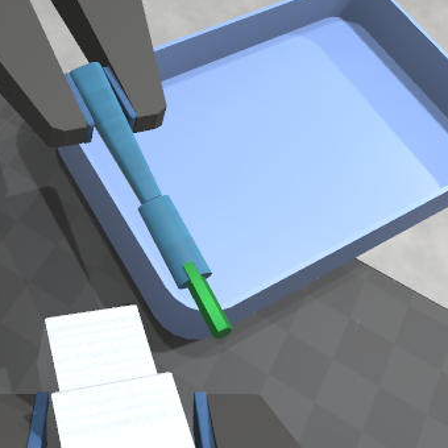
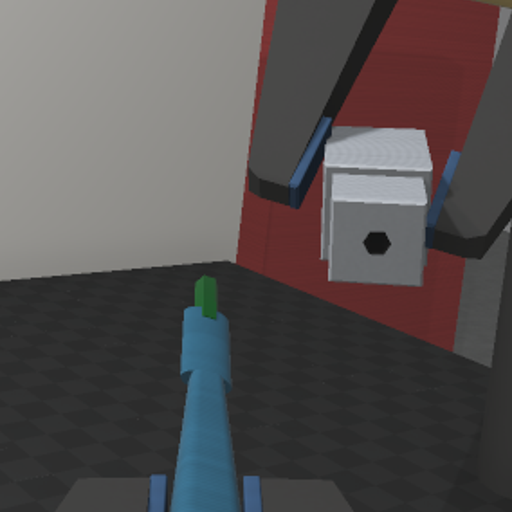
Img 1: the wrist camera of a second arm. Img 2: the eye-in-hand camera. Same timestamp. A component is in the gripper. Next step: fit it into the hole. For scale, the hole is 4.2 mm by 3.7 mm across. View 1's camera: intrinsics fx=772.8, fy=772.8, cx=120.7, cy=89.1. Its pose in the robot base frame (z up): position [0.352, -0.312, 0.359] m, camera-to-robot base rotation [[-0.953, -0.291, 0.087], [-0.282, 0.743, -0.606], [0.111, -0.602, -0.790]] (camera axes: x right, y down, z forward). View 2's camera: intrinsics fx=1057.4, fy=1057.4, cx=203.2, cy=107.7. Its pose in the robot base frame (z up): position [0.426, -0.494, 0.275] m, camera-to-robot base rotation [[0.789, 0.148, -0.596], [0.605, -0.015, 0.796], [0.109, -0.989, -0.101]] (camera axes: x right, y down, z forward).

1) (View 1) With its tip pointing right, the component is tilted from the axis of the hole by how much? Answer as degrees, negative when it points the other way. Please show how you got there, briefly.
Tip at (223, 333)
50 mm back along its center line: (113, 128)
If it were straight, that would be at (143, 123)
The difference has a component of 30.3 px left
At about 4.7 px/mm, that's 30.3 / 4.7 = 6.4 mm
Its tail end leans asin(6.4 / 50) = 7° that way, so its tip points right
=> 7
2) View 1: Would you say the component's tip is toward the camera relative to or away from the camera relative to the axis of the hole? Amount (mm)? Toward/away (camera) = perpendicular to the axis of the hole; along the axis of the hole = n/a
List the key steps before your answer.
View 1: tip at (223, 333), hole at (85, 333)
View 2: tip at (206, 285), hole at (376, 243)
Let g be the gap along the axis, d the offset away from view 1's camera, and s the offset to the right in view 1
s ≈ 21.1 mm
In view 1 it looks -6.1 mm out along the axis: 0.89 g - 0.46 d + 0.04 s = -6.1
In view 2 it looks 5.7 mm out along the axis: 0.36 g + 0.85 d - 0.39 s = 5.7
Solving: g = 0.5 mm, d = 16.2 mm
=> Away, 16.2 mm
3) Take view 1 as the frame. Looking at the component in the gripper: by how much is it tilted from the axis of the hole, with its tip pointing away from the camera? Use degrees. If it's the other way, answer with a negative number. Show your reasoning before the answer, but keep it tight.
Tip at (223, 333)
50 mm back along its center line: (113, 128)
If it were straight, that would be at (143, 123)
The difference has a component of 5.7 px toward the camera
At about 3.07 px/mm, that's 5.7 / 3.07 = 1.9 mm
Its tail end leans asin(1.9 / 50) = 2° that way, so its tip points away from the camera
=> 2
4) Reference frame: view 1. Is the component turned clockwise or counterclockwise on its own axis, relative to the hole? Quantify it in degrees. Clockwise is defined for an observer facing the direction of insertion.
Clockwise, 18°
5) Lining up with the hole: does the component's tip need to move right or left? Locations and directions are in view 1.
Left
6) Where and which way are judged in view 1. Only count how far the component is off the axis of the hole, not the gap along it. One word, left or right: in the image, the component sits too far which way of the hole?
right
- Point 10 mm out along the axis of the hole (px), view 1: (71, 277)
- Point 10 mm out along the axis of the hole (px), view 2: (378, 269)
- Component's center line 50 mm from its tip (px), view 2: (205, 480)
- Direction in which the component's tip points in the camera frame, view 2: [0.01, -0.25, 0.97]
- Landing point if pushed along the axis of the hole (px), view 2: (207, 284)
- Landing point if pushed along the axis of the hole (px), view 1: (224, 335)
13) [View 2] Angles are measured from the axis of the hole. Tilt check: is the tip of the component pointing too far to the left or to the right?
left
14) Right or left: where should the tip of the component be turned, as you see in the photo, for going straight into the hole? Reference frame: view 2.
right
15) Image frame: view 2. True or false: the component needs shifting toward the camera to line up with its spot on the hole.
True
